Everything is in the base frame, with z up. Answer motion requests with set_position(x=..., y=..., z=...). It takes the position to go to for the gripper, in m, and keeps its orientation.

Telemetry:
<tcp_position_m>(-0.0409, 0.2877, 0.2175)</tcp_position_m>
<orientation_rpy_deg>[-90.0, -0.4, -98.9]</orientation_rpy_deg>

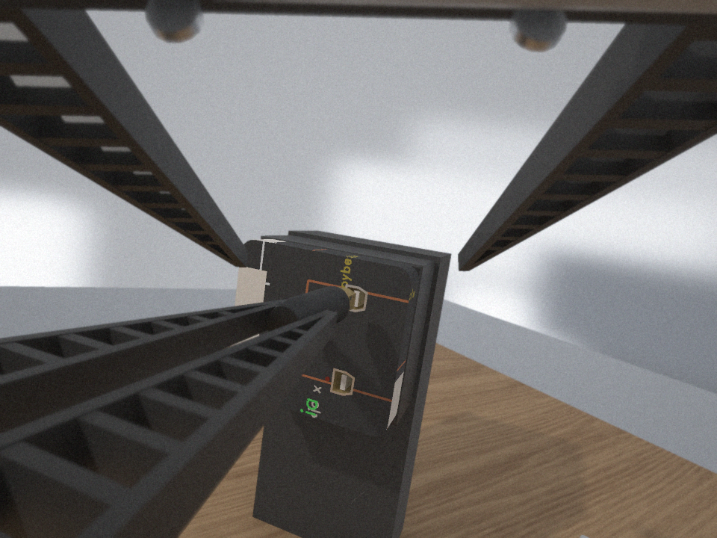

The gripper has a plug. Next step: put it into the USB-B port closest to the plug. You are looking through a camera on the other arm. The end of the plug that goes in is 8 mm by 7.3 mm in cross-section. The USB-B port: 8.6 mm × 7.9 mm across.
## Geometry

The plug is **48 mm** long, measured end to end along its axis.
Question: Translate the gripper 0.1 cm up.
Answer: set_position(x=-0.0409, y=0.2877, z=0.2185)
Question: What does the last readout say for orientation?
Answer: [-90.0, -0.4, -98.9]
